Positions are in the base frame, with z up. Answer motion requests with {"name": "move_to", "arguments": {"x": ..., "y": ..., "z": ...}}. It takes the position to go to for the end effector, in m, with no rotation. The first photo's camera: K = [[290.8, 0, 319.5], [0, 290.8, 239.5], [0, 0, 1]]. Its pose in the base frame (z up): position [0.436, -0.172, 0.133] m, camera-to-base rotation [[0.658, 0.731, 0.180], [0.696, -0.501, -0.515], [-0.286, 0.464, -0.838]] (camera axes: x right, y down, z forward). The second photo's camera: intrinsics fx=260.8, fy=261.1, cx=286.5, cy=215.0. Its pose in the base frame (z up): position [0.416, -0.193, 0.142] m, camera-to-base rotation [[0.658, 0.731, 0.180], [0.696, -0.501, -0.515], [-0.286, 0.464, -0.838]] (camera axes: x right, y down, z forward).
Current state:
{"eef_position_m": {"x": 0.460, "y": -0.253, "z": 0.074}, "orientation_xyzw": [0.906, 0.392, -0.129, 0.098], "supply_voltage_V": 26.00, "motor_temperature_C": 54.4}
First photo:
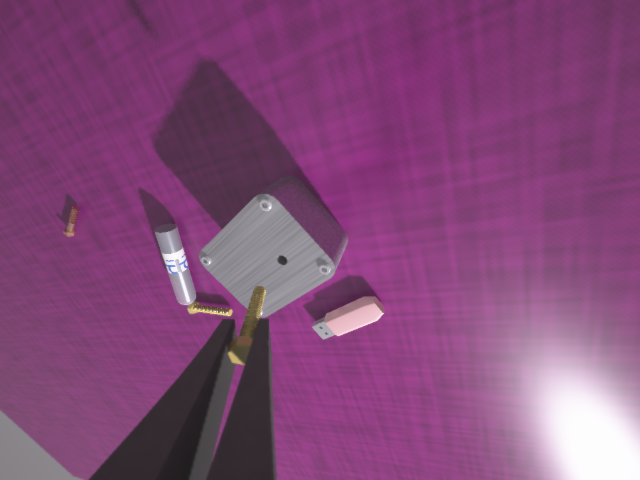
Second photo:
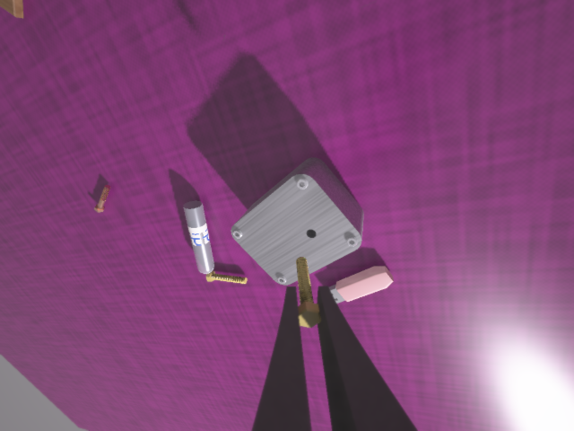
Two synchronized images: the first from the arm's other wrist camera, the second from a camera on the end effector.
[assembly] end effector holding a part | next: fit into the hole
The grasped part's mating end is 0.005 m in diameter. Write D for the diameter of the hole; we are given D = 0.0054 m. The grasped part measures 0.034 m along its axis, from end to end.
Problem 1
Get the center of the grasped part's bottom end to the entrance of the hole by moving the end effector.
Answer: {"name": "move_to", "arguments": {"x": 0.460, "y": -0.254, "z": 0.050}}

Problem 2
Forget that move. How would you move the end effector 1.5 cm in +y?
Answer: {"name": "move_to", "arguments": {"x": 0.460, "y": -0.238, "z": 0.074}}
